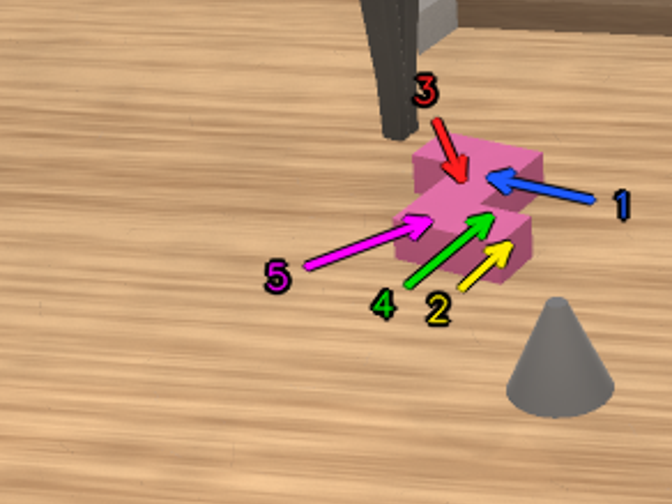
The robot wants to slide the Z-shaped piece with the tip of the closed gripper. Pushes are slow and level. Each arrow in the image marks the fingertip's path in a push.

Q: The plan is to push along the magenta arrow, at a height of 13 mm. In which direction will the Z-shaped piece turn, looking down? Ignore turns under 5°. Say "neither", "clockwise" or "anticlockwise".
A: neither
